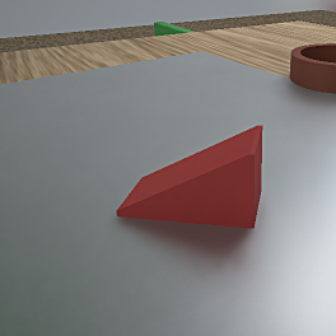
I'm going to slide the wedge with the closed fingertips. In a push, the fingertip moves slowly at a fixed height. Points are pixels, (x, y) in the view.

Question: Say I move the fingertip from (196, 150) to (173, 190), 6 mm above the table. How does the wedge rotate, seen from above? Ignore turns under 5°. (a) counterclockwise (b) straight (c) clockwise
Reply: a
